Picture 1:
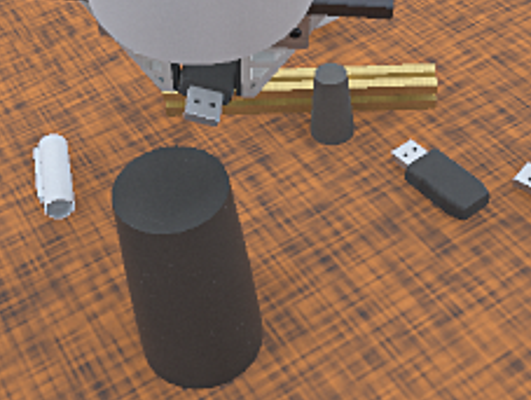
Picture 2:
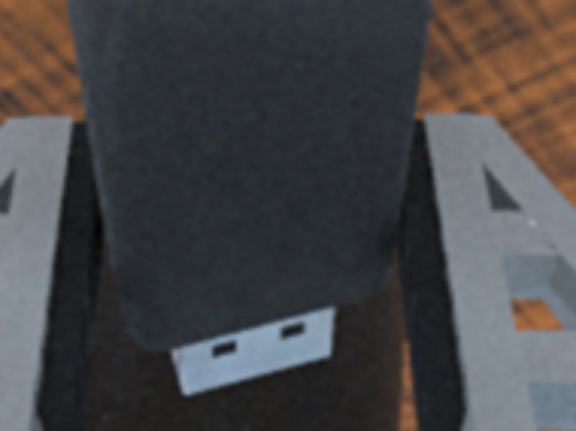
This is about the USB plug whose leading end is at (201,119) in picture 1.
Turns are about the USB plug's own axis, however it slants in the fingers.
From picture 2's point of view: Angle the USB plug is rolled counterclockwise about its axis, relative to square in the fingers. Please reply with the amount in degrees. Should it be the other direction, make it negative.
16

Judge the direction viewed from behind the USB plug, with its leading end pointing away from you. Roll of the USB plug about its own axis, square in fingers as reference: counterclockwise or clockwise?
counterclockwise
